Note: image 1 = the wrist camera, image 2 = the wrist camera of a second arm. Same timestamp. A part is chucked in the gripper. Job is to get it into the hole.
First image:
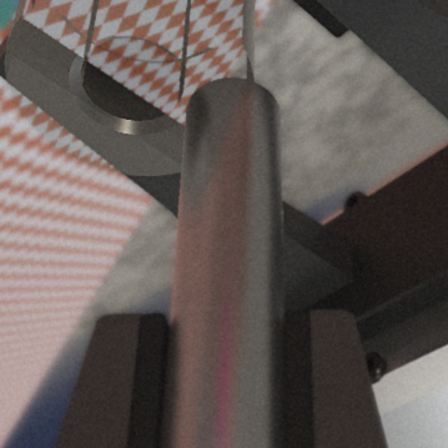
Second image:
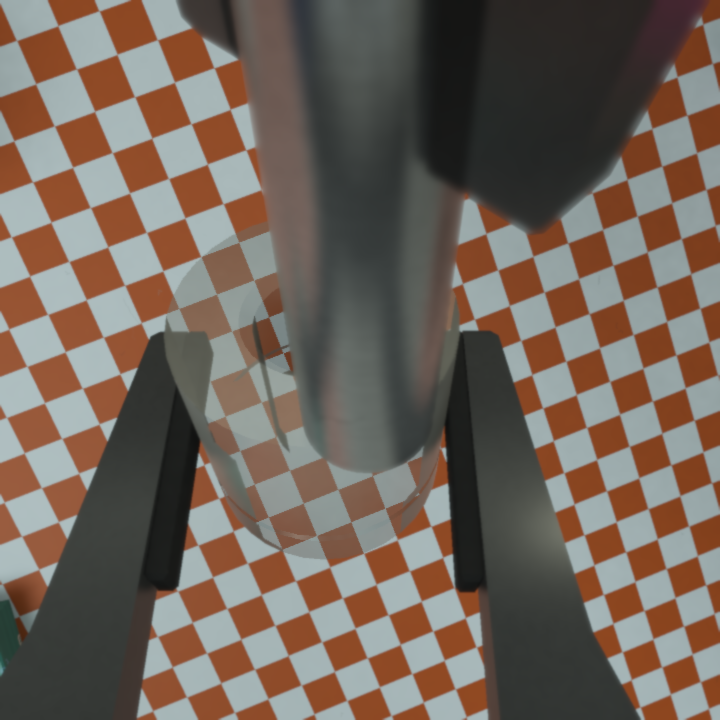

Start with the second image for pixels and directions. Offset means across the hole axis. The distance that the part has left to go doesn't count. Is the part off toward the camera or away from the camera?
toward the camera

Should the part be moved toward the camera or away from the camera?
away from the camera
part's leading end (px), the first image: [233, 115]
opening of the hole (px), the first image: [131, 88]
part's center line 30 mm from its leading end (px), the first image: [226, 355]
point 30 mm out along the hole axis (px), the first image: [99, 331]
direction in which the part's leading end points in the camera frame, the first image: [-0.01, -0.83, 0.56]
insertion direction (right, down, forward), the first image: [-0.01, -0.83, 0.56]
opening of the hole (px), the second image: [312, 315]
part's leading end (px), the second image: [367, 413]
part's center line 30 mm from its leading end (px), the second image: [362, 44]
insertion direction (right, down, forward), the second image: [0.02, 0.57, 0.82]
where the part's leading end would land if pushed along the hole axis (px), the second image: [367, 414]
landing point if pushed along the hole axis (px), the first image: [233, 114]
